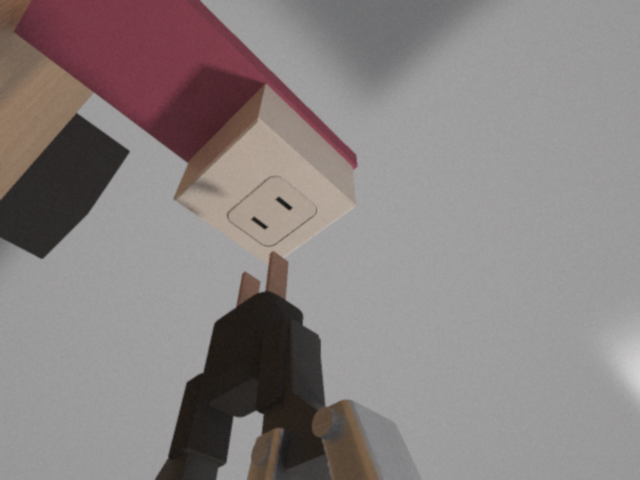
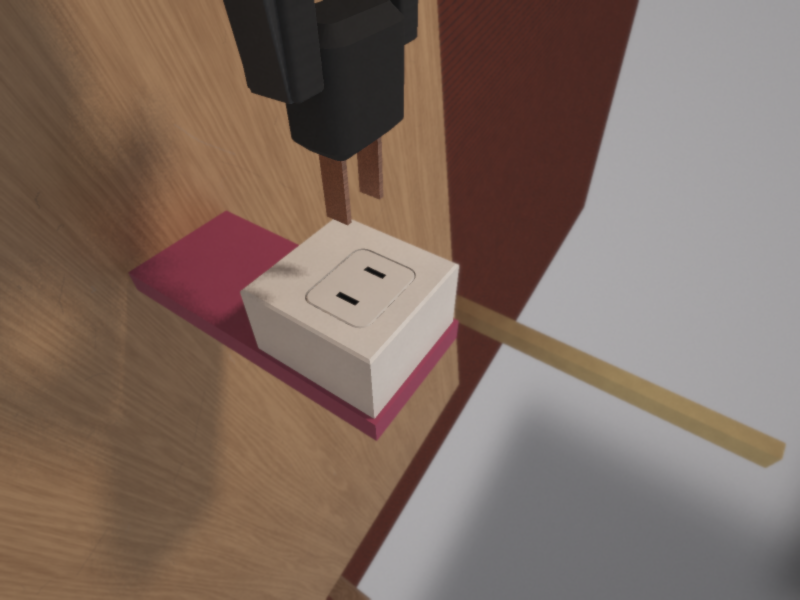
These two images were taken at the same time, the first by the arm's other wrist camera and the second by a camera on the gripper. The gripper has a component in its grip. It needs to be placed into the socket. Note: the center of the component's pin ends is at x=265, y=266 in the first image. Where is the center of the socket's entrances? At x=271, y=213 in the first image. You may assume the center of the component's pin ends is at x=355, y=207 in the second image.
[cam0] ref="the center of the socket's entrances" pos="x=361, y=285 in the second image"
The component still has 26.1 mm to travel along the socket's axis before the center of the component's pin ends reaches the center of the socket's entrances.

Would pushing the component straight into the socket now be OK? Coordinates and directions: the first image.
Yes. It's lined up and straight, so slide it straight in.
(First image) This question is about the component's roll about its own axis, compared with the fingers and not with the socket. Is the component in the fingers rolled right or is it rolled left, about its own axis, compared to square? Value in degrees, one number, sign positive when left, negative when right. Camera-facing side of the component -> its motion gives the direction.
-2
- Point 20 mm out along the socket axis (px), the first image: x=266, y=252
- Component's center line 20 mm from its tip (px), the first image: x=258, y=319
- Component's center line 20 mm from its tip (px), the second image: x=349, y=129
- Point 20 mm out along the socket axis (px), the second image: x=356, y=227
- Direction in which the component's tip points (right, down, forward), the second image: [0.00, 0.70, 0.71]
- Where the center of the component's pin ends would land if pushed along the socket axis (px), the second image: x=362, y=285
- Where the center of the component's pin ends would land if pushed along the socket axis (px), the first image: x=272, y=213
